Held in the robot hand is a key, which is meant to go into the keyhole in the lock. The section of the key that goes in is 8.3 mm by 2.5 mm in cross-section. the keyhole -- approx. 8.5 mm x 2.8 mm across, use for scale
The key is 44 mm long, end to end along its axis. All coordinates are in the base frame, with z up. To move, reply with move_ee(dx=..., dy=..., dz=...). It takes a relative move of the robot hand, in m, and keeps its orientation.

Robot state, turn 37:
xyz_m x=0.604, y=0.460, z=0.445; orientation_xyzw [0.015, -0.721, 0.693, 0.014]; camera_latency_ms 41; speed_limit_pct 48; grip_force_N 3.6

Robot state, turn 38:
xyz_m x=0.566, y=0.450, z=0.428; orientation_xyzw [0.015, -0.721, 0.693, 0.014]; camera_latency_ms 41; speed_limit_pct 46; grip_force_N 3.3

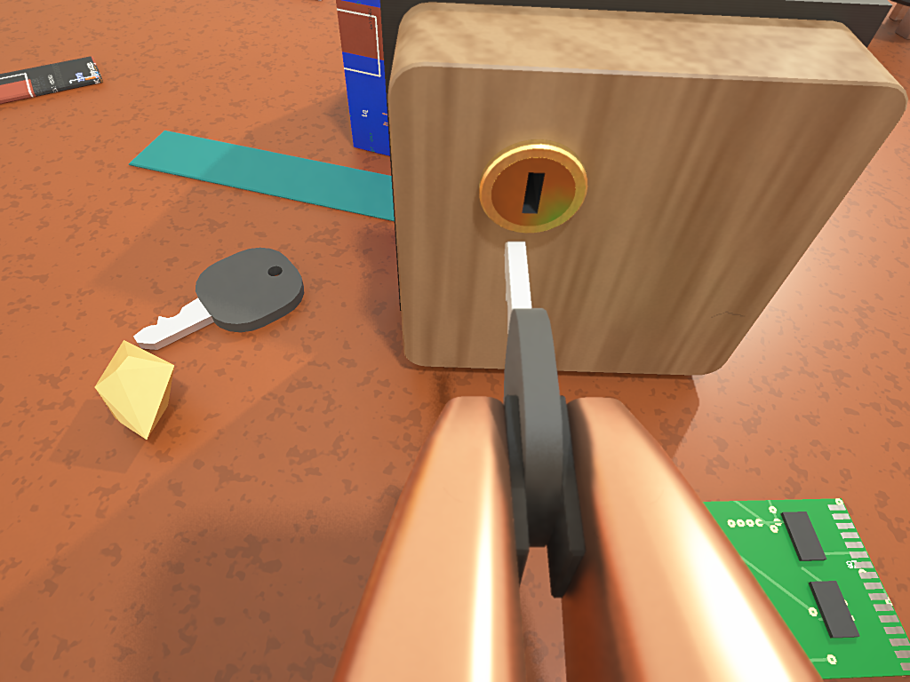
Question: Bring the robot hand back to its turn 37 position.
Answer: move_ee(dx=0.038, dy=0.010, dz=0.017)
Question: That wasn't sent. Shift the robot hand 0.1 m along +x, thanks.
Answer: move_ee(dx=0.100, dy=0.000, dz=0.000)
